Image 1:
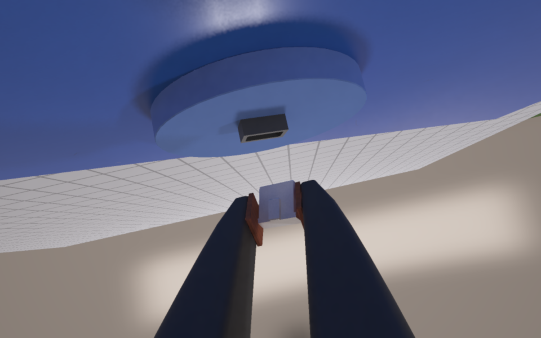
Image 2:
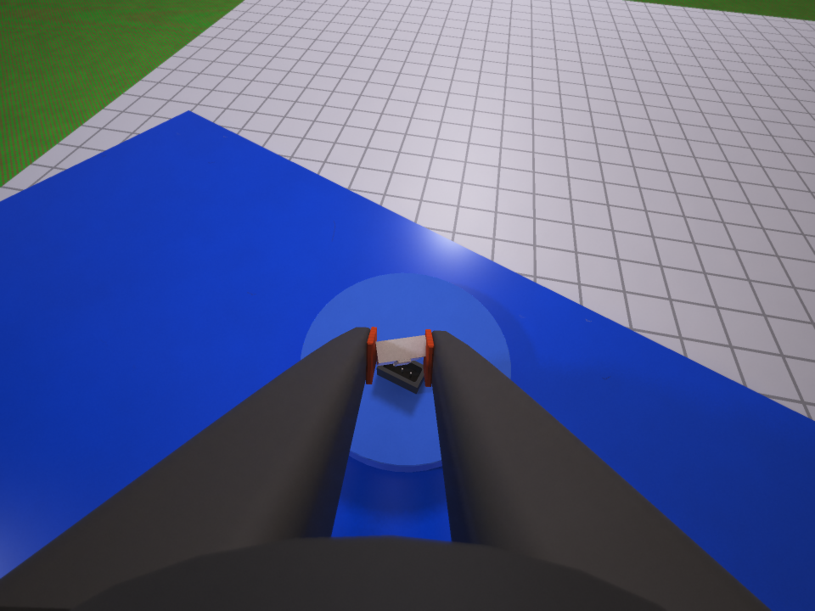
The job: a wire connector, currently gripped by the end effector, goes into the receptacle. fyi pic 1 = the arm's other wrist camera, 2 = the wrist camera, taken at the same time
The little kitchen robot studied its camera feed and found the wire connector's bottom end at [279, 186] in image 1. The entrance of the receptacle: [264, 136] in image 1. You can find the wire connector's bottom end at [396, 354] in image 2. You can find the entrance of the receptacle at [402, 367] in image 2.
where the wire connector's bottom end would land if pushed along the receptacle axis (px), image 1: [267, 131]
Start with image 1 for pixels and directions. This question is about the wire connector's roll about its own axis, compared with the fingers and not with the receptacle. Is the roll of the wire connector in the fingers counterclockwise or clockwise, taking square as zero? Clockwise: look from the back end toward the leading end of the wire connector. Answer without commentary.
counterclockwise
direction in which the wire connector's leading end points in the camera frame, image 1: [0.01, -0.89, 0.46]
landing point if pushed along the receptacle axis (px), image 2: [395, 379]
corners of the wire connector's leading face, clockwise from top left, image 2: [374, 348], [414, 342], [417, 360], [376, 366]
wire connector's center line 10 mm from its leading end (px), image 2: [399, 350]
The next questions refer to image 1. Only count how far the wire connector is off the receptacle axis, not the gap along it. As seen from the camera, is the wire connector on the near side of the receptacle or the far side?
near
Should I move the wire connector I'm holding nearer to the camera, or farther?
I should move it farther.
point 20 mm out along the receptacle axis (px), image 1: [273, 180]
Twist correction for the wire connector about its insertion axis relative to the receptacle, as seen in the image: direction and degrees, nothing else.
clockwise 38.2°
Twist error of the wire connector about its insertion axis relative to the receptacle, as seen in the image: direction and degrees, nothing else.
counterclockwise 38.2°
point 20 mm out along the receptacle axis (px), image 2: [403, 345]
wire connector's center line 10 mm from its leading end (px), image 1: [279, 209]
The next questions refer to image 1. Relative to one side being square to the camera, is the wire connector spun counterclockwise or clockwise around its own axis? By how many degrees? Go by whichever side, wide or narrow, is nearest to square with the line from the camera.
26.4 degrees counterclockwise
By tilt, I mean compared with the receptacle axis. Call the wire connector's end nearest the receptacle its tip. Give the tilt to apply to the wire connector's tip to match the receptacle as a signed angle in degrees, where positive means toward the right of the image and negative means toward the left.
-11.2°
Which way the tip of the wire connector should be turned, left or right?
It should be turned to the left.
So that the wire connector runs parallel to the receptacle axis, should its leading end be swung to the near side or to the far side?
near side
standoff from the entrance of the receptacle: 23.7 mm
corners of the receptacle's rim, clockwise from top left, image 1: [247, 136], [283, 131], [280, 136], [245, 141]
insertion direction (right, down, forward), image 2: [-0.04, 0.58, 0.82]
